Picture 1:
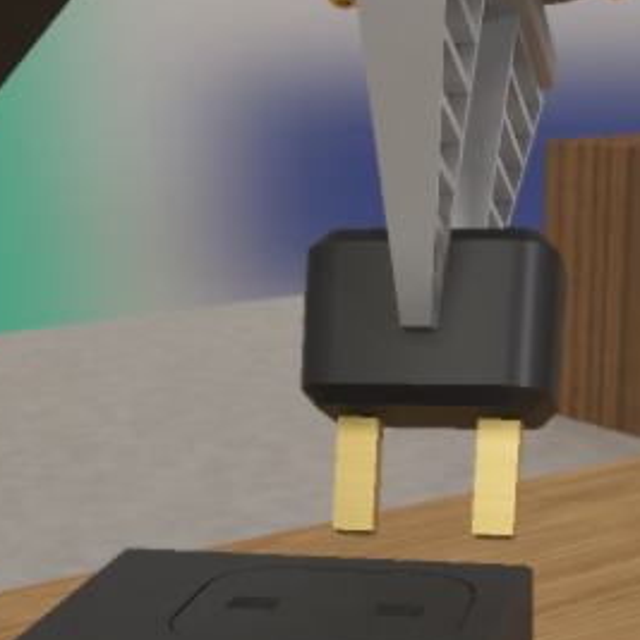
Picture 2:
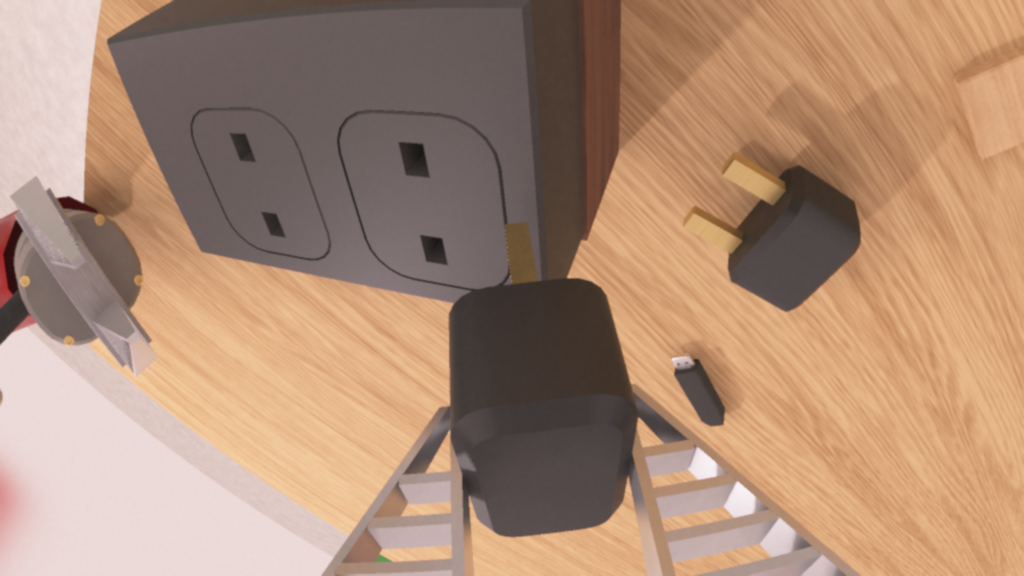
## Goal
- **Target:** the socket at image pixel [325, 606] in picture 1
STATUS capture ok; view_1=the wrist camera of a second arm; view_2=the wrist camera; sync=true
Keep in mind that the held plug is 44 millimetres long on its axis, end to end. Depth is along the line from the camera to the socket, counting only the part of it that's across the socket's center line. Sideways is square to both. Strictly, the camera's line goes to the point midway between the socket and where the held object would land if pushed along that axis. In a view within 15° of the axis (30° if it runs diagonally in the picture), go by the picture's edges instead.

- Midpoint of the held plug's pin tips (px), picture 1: (424, 536)
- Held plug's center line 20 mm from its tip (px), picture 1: (431, 405)
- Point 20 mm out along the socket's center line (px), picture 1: (317, 470)
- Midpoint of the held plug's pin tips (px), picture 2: (521, 280)
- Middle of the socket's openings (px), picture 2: (424, 207)
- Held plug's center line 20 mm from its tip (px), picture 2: (533, 363)
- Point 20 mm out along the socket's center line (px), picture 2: (376, 276)
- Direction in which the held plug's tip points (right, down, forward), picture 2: [-0.08, -0.69, 0.72]
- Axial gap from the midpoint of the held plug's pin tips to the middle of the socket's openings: 4.6 mm
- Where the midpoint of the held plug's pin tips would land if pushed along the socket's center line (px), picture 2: (528, 264)
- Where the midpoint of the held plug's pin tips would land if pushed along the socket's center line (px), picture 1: (424, 565)

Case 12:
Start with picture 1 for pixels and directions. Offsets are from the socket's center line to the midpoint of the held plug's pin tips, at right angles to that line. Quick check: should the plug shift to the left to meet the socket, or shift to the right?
It should shift to the left.

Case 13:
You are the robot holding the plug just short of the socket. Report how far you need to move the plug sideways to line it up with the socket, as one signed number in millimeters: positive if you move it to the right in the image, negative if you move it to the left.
-15.3 mm

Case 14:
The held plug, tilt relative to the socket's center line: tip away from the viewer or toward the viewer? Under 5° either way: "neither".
Toward

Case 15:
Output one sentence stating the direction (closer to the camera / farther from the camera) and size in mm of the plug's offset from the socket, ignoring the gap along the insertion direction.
The plug is 17.3 mm farther from the camera.

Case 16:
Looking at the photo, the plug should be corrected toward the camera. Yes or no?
Yes

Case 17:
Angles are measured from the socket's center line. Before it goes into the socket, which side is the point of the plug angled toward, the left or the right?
It's angled toward the left.

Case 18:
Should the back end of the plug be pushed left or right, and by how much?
Left, 5°

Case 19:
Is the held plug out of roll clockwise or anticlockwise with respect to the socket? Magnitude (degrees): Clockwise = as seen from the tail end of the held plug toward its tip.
0°
